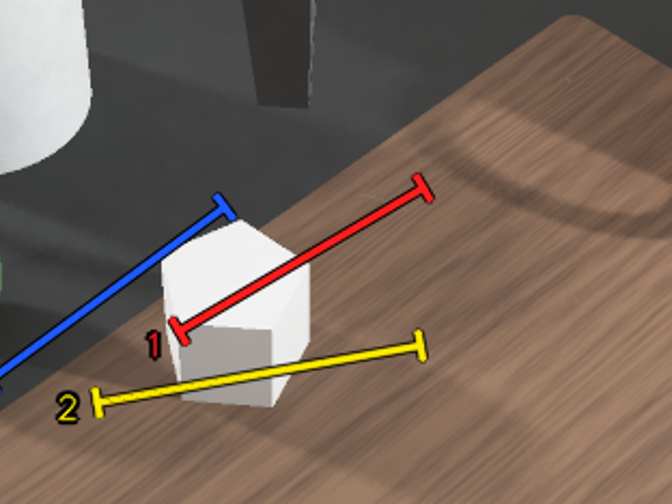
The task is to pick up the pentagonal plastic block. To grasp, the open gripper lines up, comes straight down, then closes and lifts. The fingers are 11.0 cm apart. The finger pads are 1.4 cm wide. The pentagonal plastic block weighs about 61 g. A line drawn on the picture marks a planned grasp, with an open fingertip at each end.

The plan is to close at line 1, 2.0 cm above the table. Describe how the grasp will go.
A finger hits the pentagonal plastic block on the way in.
